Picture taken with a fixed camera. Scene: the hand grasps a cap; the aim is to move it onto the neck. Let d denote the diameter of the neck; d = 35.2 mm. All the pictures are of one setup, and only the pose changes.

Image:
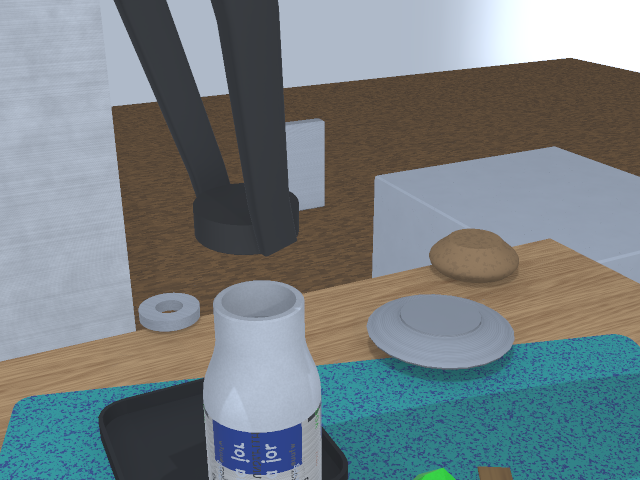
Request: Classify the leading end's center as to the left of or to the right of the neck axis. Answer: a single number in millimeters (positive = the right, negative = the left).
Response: -3.4

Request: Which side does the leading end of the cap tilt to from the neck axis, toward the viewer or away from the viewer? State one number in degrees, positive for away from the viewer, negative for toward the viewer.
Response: +3
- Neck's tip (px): [258, 299]
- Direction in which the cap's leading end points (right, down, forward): [-0.01, 0.90, 0.44]
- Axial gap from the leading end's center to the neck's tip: 28.3 mm

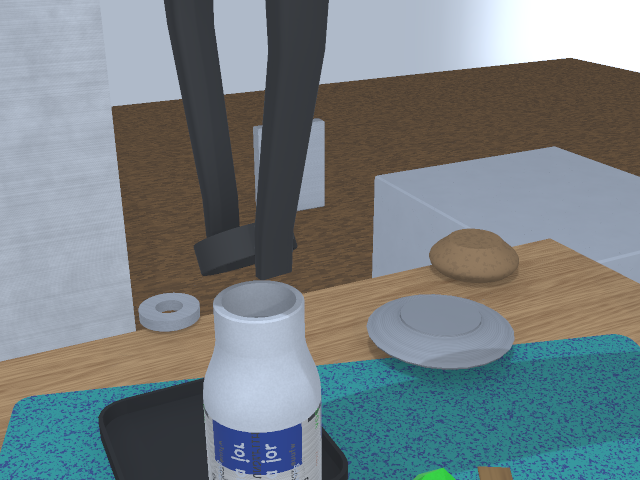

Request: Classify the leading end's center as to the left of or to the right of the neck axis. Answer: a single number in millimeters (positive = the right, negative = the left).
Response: -2.7

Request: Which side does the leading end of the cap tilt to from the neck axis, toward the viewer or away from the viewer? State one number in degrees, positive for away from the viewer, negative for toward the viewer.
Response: -30
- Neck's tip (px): [258, 299]
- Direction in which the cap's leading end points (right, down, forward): [0.29, 0.95, -0.09]
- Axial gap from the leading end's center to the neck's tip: 13.3 mm

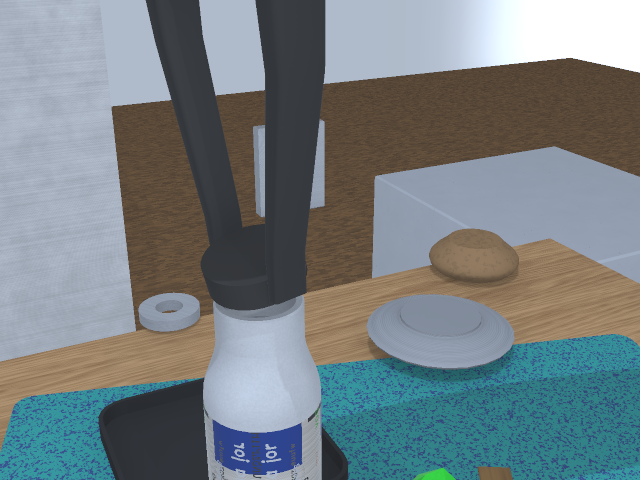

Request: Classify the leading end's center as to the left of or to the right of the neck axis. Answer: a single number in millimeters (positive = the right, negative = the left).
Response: -0.1

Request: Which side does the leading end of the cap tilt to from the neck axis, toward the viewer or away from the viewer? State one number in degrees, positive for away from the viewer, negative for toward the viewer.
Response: +11
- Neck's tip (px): [258, 299]
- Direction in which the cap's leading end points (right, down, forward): [0.18, 0.81, 0.56]
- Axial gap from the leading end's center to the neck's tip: 9.2 mm

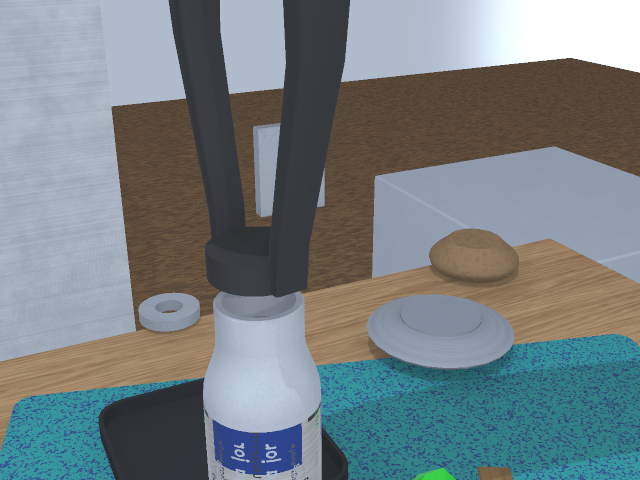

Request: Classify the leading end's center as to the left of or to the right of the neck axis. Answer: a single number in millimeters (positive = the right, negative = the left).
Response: 0.0

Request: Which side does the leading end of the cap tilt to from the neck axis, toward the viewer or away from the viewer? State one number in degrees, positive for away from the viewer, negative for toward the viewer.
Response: 0
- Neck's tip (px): [258, 299]
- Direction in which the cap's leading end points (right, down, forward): [0.01, 0.92, 0.39]
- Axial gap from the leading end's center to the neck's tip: 11.1 mm

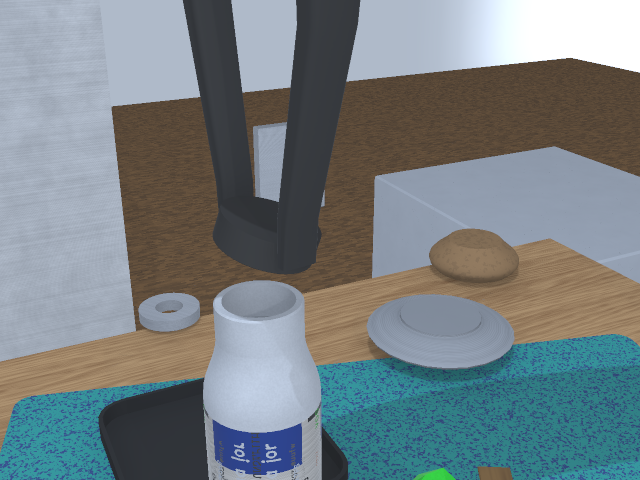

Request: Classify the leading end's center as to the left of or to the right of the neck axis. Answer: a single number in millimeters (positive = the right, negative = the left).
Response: +2.2

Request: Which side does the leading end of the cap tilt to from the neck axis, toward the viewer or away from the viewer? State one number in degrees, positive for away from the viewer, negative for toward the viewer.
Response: +3
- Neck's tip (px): [258, 299]
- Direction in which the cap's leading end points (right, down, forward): [-0.30, 0.87, 0.39]
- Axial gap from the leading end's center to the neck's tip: 22.7 mm

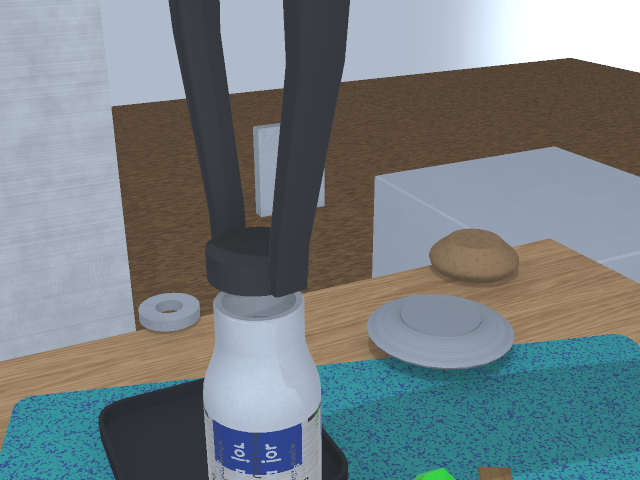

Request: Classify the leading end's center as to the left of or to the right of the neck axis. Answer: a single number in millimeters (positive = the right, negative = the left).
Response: 0.0

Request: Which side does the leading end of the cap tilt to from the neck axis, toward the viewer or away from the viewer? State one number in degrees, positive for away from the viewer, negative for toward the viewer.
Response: 0
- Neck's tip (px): [258, 299]
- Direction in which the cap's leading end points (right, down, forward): [0.01, 0.92, 0.39]
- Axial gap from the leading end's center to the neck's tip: 11.0 mm

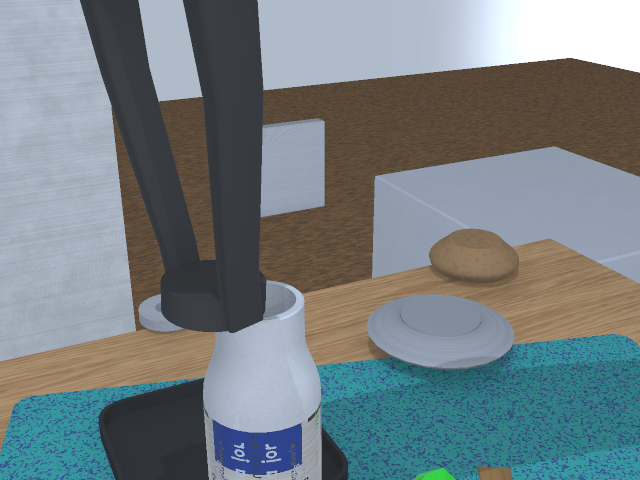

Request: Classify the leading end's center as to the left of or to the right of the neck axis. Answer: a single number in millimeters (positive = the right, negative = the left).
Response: -17.2

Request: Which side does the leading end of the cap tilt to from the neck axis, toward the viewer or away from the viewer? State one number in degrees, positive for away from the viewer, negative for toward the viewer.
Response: -2
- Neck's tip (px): [258, 299]
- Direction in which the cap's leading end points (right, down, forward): [-0.05, 0.93, 0.35]
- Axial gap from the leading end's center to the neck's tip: 1.4 mm

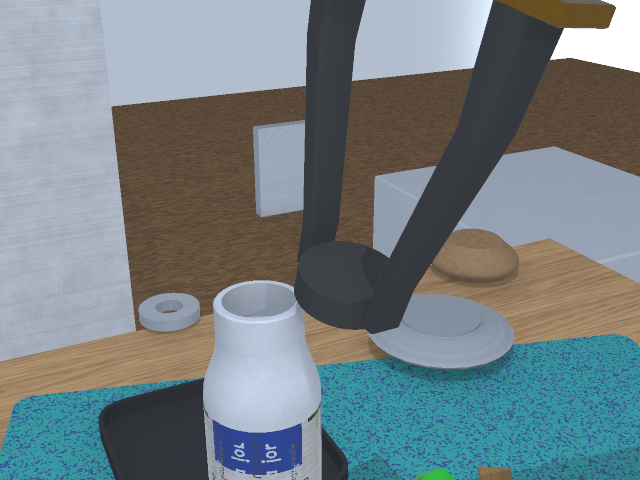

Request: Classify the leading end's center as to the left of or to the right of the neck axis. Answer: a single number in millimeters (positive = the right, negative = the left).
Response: +32.6

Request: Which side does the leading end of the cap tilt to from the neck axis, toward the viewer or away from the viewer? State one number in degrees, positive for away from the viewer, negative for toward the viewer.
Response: +11
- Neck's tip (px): [258, 299]
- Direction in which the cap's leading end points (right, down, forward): [-0.15, 0.82, 0.56]
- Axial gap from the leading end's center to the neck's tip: 4.9 mm
